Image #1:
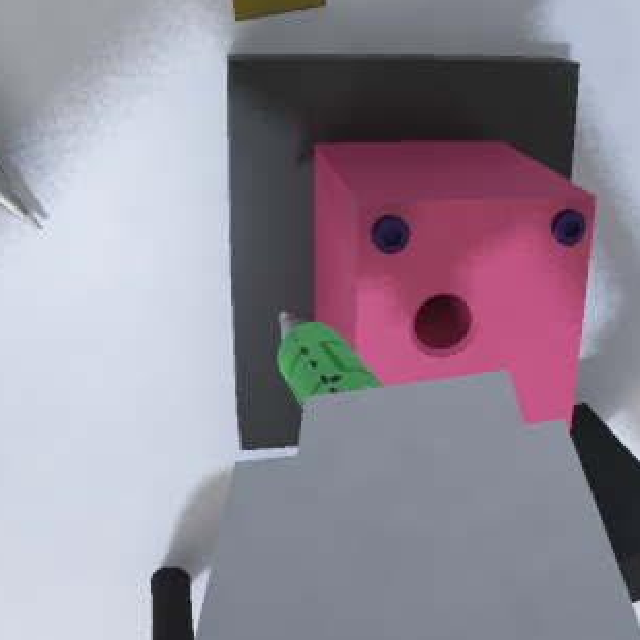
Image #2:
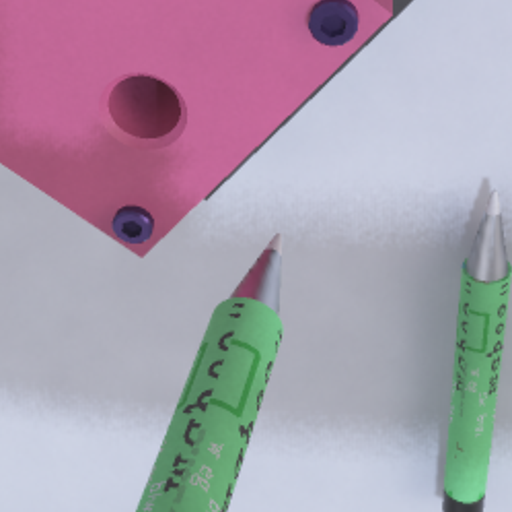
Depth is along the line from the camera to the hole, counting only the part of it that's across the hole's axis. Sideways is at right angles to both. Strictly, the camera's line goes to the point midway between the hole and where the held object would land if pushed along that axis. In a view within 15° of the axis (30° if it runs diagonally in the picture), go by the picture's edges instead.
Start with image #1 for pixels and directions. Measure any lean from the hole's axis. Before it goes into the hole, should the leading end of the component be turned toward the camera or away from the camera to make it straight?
toward
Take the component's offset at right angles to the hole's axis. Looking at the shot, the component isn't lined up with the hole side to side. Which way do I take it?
Right
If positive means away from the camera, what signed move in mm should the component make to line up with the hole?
+16.7 mm
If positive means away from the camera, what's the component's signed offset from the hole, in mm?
-16.7 mm
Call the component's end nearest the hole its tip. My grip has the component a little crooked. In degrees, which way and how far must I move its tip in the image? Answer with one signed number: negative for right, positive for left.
-7°
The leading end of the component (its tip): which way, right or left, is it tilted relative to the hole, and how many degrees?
Left, 7°
